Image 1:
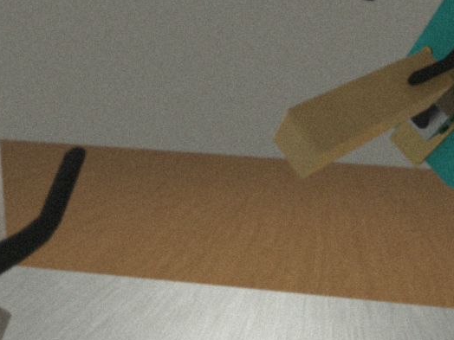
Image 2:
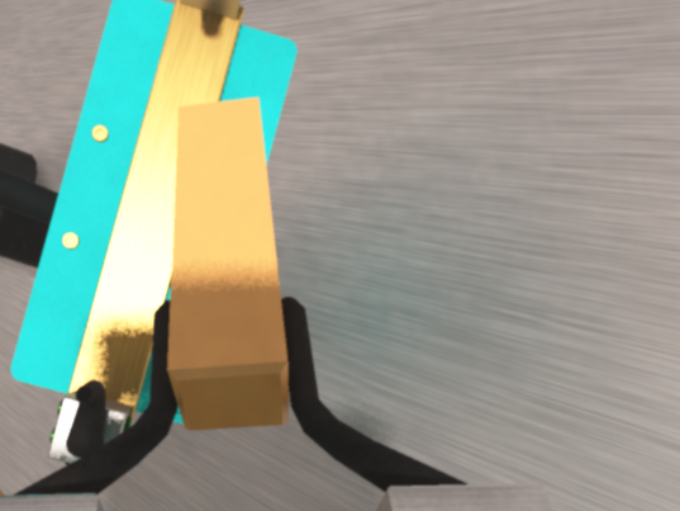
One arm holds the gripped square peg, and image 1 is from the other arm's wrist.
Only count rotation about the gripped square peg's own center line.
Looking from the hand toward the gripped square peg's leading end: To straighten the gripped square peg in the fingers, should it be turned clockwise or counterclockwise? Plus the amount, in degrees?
Clockwise, 5.8°

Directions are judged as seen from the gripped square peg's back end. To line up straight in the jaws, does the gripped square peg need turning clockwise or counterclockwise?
Clockwise

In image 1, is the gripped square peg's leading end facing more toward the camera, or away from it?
Toward

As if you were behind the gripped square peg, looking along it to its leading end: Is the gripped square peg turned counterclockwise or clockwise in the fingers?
Counterclockwise

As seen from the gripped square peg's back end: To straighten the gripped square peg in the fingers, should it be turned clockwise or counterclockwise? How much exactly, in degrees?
Clockwise, 5.8°
